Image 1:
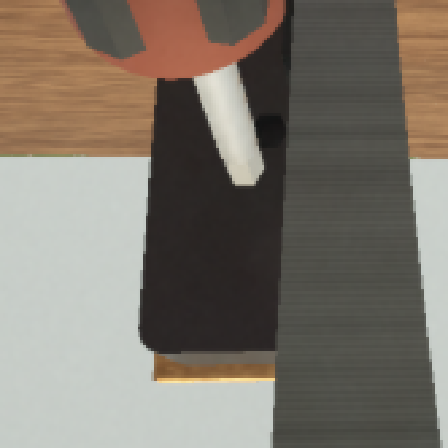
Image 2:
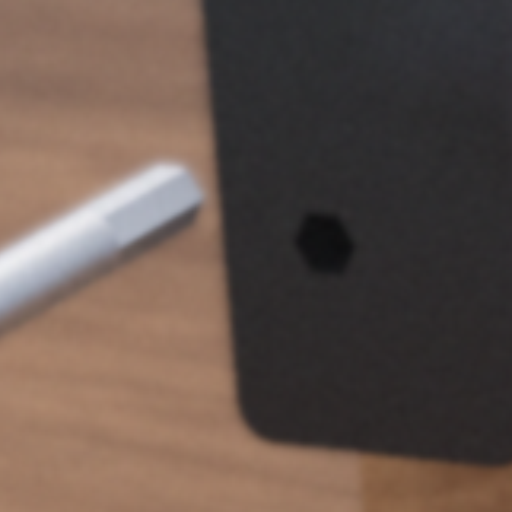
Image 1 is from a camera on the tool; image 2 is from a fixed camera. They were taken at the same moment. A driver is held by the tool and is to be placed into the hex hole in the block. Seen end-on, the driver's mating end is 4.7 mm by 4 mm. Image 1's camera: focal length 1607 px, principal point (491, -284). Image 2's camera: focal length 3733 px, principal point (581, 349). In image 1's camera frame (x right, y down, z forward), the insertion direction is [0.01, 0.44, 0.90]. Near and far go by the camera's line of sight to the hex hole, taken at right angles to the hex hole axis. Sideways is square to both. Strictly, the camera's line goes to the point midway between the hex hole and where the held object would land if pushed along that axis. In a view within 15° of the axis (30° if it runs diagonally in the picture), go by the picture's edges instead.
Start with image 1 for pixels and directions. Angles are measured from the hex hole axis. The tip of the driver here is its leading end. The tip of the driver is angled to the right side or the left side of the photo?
It is angled to the left side.

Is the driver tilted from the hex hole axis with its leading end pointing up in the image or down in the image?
Down

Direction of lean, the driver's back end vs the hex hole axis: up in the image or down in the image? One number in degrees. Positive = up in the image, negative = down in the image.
5

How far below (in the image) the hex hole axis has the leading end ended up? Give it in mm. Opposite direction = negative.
8

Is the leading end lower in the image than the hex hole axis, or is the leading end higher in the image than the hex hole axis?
Lower

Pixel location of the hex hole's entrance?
(269, 131)

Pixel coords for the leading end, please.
(245, 168)

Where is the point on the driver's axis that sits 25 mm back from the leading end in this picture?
(225, 104)

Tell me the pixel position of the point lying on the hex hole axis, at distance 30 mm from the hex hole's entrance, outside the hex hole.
(234, 77)

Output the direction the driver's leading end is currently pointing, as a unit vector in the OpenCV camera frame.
[-0.04, 0.52, 0.85]

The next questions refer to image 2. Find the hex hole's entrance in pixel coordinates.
(324, 244)

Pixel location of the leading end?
(179, 193)

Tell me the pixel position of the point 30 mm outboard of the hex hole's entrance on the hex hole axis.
(91, 362)

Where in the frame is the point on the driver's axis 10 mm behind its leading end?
(91, 244)

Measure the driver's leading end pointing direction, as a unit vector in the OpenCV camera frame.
[0.49, -0.36, 0.79]

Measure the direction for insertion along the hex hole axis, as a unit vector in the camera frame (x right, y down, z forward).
[0.45, -0.28, 0.85]

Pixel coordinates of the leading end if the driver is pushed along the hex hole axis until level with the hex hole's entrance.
(316, 131)

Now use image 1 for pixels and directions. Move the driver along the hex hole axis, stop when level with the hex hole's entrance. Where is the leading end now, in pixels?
(266, 194)

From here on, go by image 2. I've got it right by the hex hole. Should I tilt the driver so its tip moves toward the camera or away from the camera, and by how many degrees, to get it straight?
Tip away from the camera, 5°
